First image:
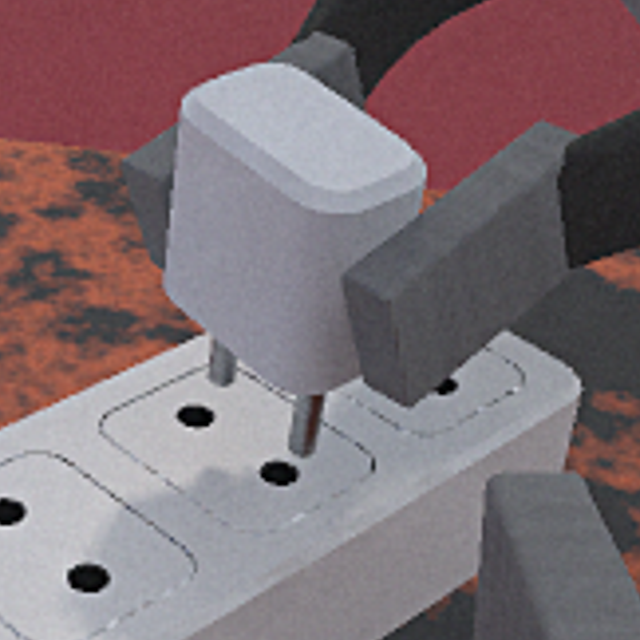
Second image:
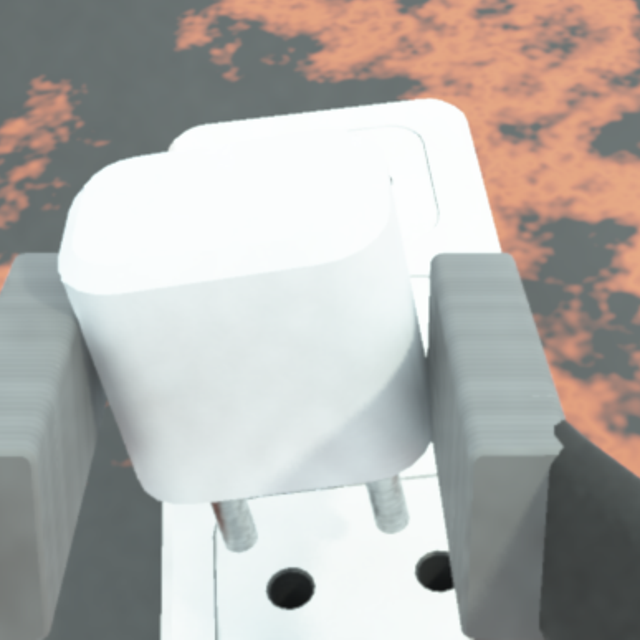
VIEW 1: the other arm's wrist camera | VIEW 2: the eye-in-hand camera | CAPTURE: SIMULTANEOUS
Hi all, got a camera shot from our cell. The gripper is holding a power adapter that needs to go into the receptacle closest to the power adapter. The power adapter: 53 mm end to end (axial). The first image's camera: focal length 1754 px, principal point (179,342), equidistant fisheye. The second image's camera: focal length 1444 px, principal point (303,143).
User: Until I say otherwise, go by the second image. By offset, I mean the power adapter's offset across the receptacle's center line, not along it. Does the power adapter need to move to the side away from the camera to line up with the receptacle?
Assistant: No
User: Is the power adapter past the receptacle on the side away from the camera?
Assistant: Yes
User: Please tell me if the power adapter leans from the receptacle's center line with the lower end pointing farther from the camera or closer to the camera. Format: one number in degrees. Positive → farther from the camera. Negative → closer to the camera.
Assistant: -4
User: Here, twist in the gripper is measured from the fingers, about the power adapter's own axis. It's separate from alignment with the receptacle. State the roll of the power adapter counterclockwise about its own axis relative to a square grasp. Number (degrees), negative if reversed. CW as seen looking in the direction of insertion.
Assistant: -1
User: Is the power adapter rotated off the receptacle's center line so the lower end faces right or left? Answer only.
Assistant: Right
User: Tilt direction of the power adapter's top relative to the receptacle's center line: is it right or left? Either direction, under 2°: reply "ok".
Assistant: Left
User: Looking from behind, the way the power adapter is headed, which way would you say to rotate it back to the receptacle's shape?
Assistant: Counterclockwise.
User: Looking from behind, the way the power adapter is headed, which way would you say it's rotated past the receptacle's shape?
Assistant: Clockwise.
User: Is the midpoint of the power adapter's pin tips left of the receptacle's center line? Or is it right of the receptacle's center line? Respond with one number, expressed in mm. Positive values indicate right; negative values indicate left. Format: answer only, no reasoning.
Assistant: -5.2
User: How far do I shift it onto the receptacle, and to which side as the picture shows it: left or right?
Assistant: 5.2 mm to the right
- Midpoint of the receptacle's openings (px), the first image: (236,444)
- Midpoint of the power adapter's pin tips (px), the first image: (260,414)
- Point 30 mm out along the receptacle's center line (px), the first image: (252,283)
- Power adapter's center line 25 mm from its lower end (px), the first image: (280,286)
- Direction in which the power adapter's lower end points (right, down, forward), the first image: [-0.08, 0.76, 0.64]
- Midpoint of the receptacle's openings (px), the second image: (365,579)
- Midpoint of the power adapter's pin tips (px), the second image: (316,531)
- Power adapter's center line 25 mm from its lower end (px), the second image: (275,388)
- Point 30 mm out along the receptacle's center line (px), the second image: (346,422)
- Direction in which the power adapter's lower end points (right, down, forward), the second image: [0.19, 0.80, 0.56]
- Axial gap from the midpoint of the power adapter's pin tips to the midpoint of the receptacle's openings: 9.4 mm
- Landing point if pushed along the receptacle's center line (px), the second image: (323,577)
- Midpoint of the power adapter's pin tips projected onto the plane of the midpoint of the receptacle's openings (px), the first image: (255,462)
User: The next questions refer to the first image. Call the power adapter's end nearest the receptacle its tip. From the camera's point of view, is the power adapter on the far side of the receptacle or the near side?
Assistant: The near side
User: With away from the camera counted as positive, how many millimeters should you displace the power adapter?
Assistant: 4.2 mm
